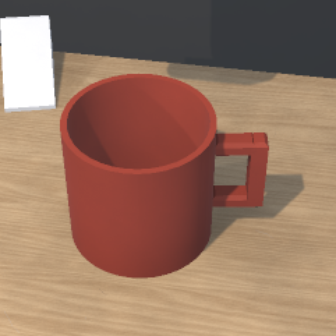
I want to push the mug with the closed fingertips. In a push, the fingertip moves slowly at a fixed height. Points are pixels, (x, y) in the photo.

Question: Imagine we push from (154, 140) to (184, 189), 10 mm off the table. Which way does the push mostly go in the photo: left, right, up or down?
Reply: down

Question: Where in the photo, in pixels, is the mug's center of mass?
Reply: (151, 184)

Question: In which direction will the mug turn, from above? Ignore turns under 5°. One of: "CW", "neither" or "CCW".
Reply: CW
